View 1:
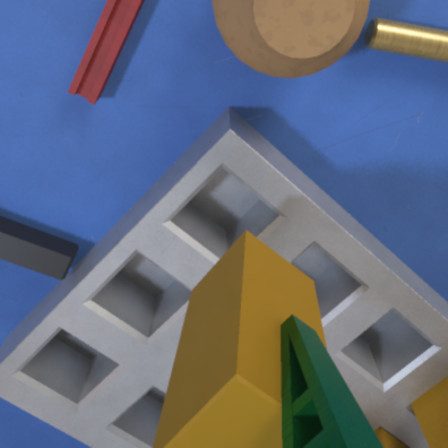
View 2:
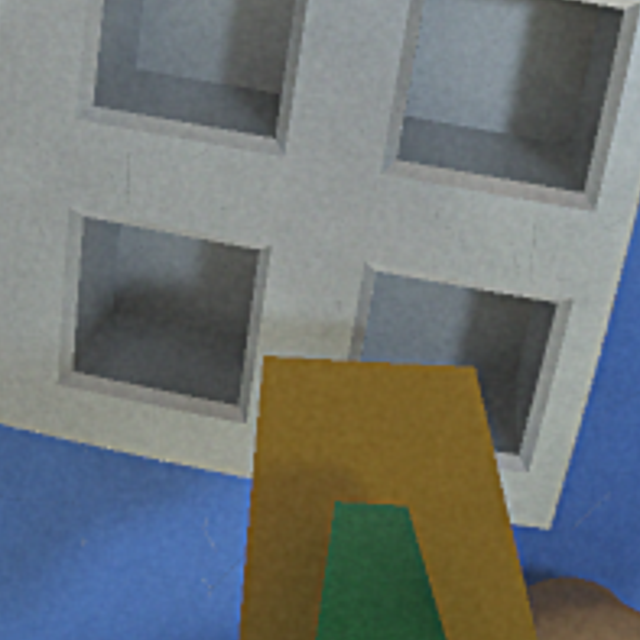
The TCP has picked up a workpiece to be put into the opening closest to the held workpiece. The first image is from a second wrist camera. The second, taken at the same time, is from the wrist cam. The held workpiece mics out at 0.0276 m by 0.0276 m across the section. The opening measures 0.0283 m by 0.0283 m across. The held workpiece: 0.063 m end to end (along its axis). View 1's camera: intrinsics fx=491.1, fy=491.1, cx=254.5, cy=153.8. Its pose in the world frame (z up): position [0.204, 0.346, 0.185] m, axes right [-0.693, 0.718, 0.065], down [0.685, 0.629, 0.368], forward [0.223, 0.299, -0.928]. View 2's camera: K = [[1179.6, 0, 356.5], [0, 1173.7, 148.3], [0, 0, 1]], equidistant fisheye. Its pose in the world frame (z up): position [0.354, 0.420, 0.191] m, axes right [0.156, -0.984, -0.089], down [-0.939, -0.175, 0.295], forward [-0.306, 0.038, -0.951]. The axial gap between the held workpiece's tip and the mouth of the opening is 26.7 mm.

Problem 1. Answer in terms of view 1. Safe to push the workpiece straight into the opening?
No. Swing the workpiece's rear end 4.1 degrees right and 5.5 degrees to the far side, pivoting on its leading end. Twist it 4.4 degrees clockwise, as seen from its rear end. Shift the workpiece 7.9 mm left and 8.8 mm to the near side. Then guide it straight in.
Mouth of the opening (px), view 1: [225, 220]
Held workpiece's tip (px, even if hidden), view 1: [252, 284]
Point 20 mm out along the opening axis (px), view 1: [225, 251]
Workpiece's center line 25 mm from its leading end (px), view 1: [250, 334]
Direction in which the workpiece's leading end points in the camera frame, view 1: [0.01, -0.28, 0.96]
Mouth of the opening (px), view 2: [450, 372]
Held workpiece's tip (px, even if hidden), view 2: [360, 446]
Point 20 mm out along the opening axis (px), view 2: [447, 438]
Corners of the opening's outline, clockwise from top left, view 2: [375, 276], [558, 307], [519, 461], [346, 432]
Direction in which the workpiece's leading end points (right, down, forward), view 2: [-0.03, -0.33, 0.94]
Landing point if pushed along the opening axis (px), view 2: [375, 357]
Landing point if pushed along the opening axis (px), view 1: [247, 240]

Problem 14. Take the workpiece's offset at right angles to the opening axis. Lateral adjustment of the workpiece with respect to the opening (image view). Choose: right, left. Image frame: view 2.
Right
